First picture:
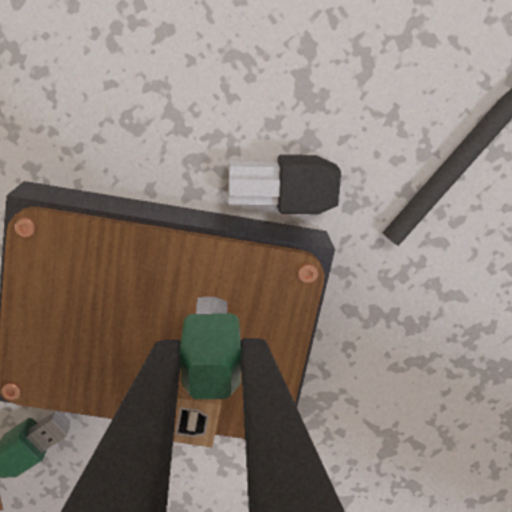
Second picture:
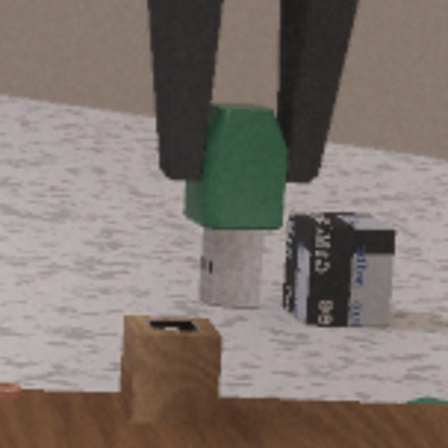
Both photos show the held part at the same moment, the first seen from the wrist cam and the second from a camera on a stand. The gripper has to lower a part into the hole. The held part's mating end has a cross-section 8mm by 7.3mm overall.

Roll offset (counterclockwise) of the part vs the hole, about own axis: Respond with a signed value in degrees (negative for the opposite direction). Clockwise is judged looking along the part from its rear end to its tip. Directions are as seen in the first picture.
11
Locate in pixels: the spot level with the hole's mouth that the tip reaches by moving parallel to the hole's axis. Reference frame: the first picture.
(213, 289)
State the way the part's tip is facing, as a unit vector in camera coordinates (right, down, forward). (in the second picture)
[-0.07, 1.00, -0.01]
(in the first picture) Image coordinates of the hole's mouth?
(192, 423)
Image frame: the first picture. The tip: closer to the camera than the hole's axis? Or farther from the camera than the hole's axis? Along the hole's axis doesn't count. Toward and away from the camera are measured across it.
Closer
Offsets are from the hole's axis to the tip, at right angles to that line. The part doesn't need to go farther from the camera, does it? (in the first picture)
Yes, it does.
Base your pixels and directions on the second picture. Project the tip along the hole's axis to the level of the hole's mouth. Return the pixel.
(221, 384)
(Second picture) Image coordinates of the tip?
(227, 303)
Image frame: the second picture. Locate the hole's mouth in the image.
(173, 326)
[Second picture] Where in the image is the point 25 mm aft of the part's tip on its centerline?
(238, 138)
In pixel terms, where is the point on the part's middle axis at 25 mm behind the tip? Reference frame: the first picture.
(210, 368)
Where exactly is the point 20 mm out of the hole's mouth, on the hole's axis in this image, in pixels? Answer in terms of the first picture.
(188, 473)
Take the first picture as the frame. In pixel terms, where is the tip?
(212, 311)
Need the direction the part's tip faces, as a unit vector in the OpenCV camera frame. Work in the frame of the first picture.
[0.01, -0.30, 0.95]
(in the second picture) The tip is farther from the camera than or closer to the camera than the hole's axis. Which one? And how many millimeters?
Closer, 42 mm
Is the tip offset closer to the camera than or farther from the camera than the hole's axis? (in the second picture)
Closer
